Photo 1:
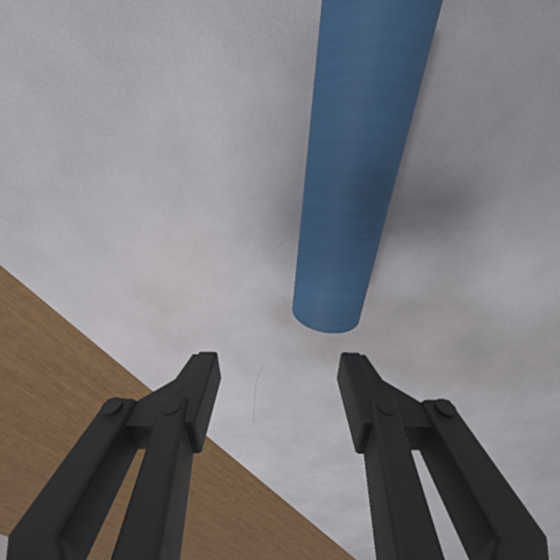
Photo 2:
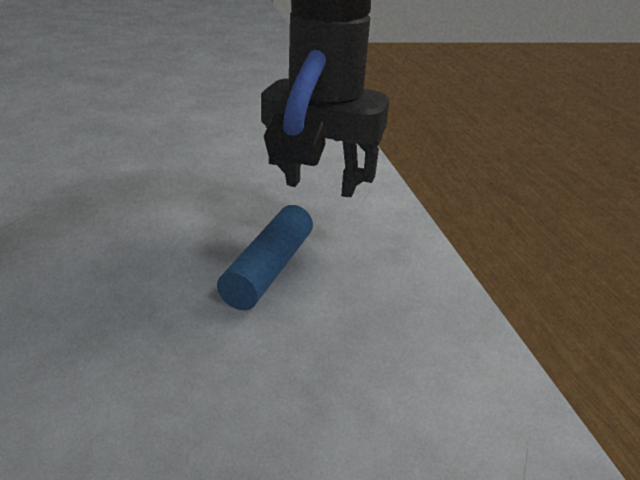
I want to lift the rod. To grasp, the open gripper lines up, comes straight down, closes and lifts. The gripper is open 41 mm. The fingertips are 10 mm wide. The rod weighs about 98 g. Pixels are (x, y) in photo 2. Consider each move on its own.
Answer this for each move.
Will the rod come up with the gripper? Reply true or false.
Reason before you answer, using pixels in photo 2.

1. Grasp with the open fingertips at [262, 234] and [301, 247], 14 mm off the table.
Way in: clear.
The fingers overlap it by 20 mm from their tips.
Width at the pads: 35 mm
Once gripped, the pads press on it about 5° from head-on.
Weight: about 98 g
Center of mass: [269, 253], 26 mm horizontally from the middle of where it's gripped
The pads can hold that.
Answer: true

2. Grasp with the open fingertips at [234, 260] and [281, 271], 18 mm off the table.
Way in: clear.
The fingers overlap it by 17 mm from their tips.
Width at the pads: 34 mm
Once gripped, the pads press on it about 5° from head-on.
Weight: about 98 g
Center of mass: [269, 253], 22 mm horizontally from the middle of where it's gripped
The pads can hold that.
Answer: true
